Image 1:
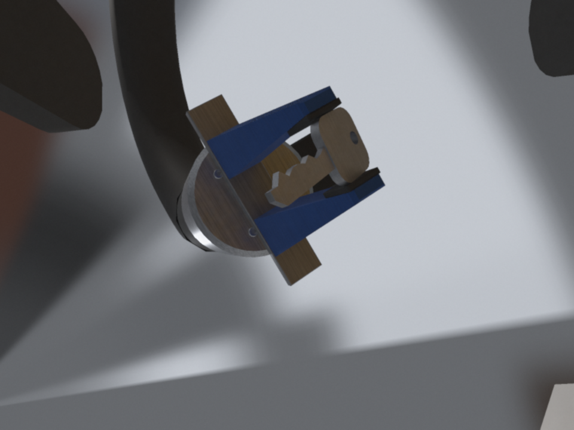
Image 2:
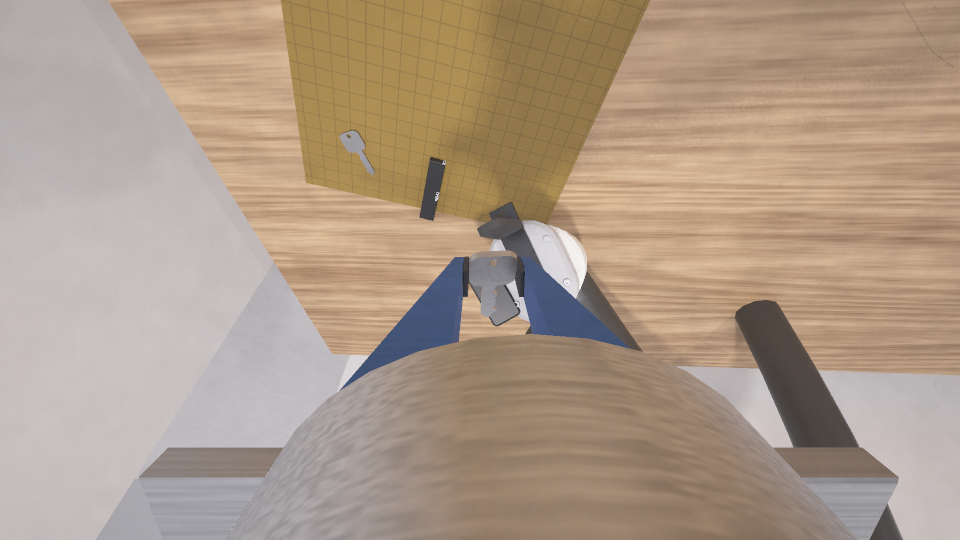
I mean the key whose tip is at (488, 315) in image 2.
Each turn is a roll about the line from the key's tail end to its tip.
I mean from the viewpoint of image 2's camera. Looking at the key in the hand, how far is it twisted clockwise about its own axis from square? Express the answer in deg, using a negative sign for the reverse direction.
-5
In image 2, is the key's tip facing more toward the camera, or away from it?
Away
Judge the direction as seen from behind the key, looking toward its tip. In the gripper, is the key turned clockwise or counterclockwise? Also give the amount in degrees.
Counterclockwise, 5°
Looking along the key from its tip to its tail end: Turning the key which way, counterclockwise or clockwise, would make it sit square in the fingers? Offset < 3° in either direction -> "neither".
Counterclockwise
